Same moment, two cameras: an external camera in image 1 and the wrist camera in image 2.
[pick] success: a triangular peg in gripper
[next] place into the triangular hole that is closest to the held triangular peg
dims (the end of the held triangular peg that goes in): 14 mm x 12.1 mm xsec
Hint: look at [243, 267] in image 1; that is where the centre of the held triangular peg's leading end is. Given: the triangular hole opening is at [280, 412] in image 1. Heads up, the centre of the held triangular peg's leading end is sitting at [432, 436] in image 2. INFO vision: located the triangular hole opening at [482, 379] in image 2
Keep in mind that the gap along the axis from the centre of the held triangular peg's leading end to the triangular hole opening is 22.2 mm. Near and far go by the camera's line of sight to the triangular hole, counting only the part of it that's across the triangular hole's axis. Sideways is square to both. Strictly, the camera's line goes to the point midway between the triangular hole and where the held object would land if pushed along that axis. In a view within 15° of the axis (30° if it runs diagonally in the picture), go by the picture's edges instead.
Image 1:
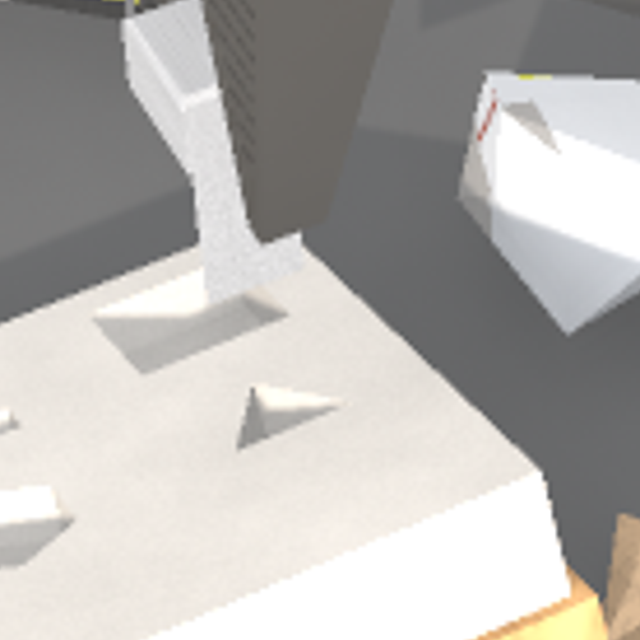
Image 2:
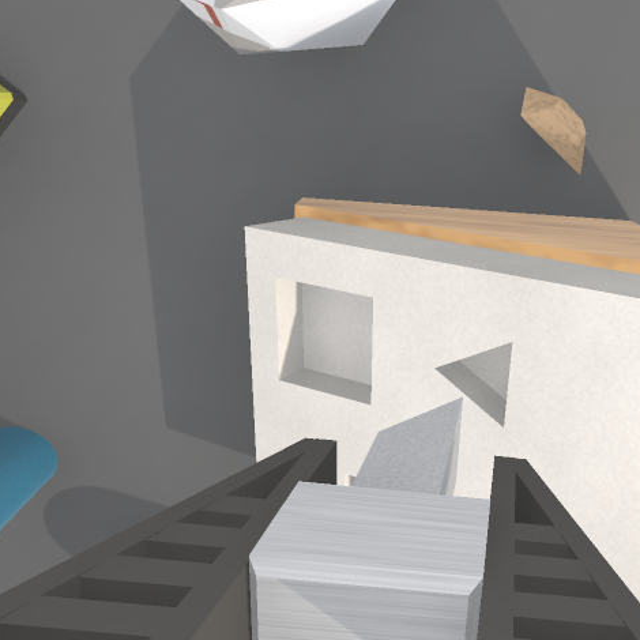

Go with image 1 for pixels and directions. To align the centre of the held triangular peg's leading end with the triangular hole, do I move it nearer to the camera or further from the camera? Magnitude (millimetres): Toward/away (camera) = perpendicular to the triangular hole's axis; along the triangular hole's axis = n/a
Further, 1.2 mm

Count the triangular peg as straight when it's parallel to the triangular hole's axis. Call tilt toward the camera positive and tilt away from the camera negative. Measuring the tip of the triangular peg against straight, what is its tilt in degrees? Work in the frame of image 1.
-18°

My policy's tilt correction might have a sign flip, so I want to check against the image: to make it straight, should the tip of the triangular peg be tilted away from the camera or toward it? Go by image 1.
The tip should be tilted toward the camera.

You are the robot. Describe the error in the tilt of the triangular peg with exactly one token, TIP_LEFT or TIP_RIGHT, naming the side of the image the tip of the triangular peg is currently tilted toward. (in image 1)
TIP_LEFT

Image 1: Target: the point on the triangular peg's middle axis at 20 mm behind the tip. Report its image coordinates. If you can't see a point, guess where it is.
[230, 153]

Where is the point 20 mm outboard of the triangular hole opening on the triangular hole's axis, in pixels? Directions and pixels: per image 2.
[432, 426]

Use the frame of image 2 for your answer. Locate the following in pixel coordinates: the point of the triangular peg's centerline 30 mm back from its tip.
[387, 581]

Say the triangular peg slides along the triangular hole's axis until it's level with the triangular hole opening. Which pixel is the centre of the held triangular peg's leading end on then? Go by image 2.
[488, 382]

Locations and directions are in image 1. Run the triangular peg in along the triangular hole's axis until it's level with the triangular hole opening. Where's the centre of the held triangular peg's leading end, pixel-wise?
[281, 416]
